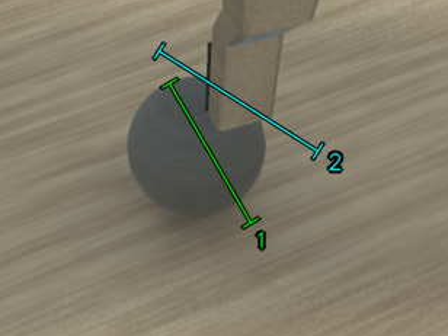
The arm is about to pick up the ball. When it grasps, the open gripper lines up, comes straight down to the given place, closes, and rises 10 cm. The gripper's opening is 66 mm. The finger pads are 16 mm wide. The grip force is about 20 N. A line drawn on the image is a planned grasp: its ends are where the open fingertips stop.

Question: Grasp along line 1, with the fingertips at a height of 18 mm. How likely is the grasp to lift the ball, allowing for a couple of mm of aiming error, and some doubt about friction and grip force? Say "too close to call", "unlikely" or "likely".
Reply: likely
